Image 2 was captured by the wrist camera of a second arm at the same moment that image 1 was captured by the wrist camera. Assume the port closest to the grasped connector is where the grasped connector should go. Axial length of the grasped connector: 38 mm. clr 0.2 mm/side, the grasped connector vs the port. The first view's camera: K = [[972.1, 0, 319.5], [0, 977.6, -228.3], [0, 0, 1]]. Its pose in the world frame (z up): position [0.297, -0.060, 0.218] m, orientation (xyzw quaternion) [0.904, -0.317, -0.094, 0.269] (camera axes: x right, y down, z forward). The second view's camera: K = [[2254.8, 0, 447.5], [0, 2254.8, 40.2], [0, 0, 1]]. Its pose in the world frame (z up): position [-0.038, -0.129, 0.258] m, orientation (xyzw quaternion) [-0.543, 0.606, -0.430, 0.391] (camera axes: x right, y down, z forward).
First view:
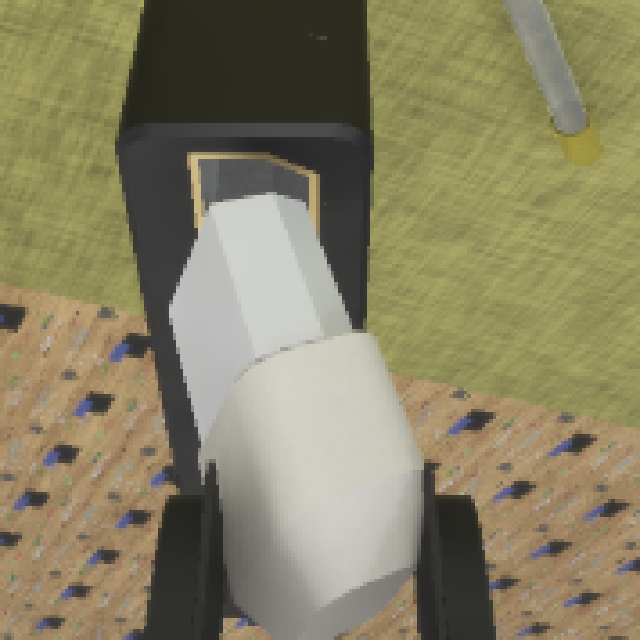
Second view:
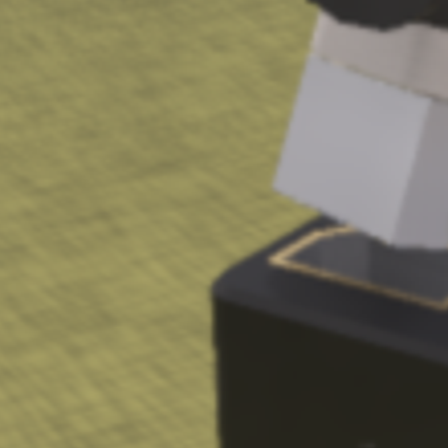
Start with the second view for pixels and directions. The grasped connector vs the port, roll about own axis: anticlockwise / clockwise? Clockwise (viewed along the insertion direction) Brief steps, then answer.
Across its tip, its midline runs from (329, 216) to (410, 227)
Matched to the port, that would run from (341, 221) to (398, 222)
So it's rolled about 17° clockwise
So: Clockwise

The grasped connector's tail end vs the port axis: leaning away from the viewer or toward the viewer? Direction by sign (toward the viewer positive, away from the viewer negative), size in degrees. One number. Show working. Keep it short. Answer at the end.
If it were straight, the grasped connector would be seen about 66° from end-on
It's seen about 81° from end-on
Its tail end leans 81 - 66 = 15° away from the viewer, so its tip points toward the viewer
So: -15

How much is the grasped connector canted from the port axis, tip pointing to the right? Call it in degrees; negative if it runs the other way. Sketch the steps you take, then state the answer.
Tip at (370, 222)
20 mm back along its center line: (414, 64)
If it were straight, that would be at (367, 68)
The difference has a component of 46.6 px to the right
At about 8.31 px/mm, that's 46.6 / 8.31 = 5.6 mm
Its tail end leans asin(5.6 / 20) = 16° that way, so its tip points to the left
So: -16

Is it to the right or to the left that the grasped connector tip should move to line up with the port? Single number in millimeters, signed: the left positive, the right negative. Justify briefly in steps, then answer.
Tip at (370, 222), port at (391, 260)
Gap along the axis ≈ 5.5 mm
Pushed straight in, it lands at (371, 263)
Its miss has a component of 20.0 px to the left
Scale that way ≈ 8.13 px/mm
Offset = 20.0 / 8.13 = 2.5 mm
So: -2.5
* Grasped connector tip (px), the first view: (238, 247)
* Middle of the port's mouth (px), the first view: (256, 214)
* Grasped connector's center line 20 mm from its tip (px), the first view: (291, 416)
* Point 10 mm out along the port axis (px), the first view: (252, 289)
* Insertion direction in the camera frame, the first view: [0.00, -0.55, 0.84]
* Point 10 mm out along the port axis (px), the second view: (390, 185)
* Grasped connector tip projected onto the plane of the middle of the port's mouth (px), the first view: (240, 207)
